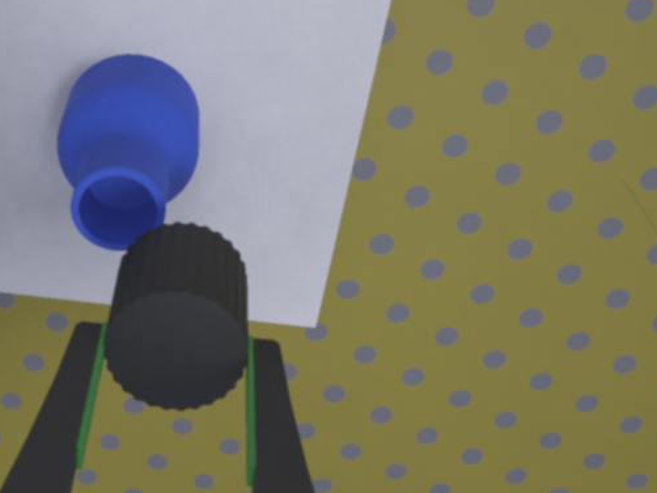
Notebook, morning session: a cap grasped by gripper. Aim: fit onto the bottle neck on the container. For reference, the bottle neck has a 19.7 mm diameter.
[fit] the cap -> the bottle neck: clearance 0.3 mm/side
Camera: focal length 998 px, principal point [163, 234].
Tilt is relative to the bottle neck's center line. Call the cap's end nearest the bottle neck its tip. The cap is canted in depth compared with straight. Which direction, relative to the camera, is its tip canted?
Away from the camera
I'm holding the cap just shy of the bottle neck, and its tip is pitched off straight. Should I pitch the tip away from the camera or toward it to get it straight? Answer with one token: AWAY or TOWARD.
TOWARD
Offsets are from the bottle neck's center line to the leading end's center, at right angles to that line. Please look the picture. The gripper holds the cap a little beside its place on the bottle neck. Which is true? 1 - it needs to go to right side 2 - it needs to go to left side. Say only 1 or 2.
2
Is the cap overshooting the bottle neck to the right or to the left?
right
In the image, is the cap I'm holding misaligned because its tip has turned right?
Yes
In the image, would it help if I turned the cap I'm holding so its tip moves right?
No
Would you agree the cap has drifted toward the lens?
No
